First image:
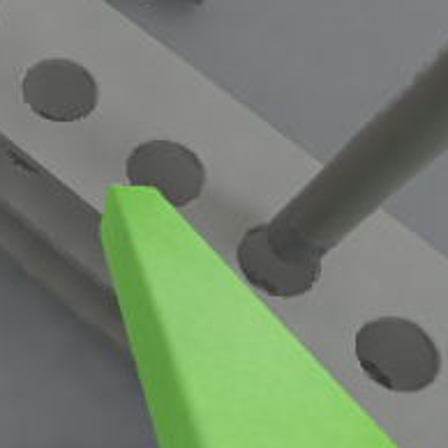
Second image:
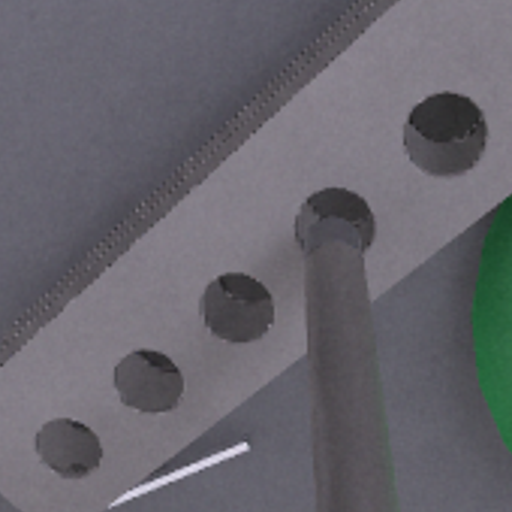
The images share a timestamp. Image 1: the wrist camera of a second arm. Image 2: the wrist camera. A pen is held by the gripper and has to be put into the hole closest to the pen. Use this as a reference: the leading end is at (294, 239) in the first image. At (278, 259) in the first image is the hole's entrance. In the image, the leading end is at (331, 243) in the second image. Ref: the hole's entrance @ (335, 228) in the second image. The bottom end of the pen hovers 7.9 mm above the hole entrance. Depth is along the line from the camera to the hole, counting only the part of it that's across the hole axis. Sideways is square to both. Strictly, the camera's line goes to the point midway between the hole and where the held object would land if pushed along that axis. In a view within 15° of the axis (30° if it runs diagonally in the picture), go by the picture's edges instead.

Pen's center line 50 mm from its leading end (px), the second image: (344, 373)
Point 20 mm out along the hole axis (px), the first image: (318, 207)
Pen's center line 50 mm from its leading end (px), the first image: (423, 119)

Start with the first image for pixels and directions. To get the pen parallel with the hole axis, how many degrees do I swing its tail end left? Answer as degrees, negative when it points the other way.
5

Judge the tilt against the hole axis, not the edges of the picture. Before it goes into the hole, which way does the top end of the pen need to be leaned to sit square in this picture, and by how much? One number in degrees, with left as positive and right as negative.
5°

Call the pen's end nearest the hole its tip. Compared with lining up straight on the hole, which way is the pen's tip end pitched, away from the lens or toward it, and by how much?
Away from the lens, 5°

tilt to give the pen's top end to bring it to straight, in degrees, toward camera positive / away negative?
-5°
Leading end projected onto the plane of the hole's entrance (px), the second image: (335, 227)
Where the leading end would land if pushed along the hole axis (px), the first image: (279, 259)
